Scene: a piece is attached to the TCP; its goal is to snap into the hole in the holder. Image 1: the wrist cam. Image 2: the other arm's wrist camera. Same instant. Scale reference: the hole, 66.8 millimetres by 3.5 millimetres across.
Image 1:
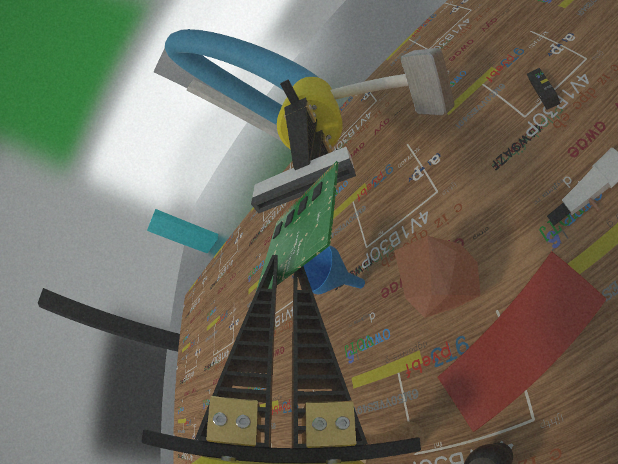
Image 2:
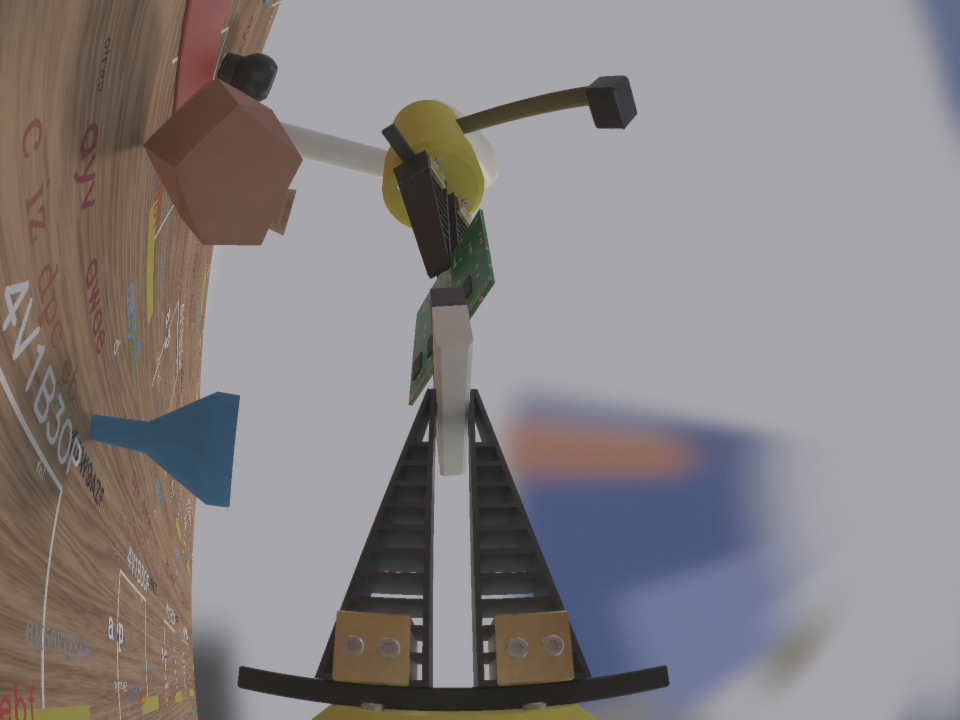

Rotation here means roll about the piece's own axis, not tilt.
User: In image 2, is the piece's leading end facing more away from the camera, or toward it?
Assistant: toward

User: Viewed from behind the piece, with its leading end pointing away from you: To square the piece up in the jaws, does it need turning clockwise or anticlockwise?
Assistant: anticlockwise

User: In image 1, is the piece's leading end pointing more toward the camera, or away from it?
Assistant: away

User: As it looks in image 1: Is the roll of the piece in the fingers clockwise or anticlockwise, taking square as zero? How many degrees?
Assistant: clockwise, 32°
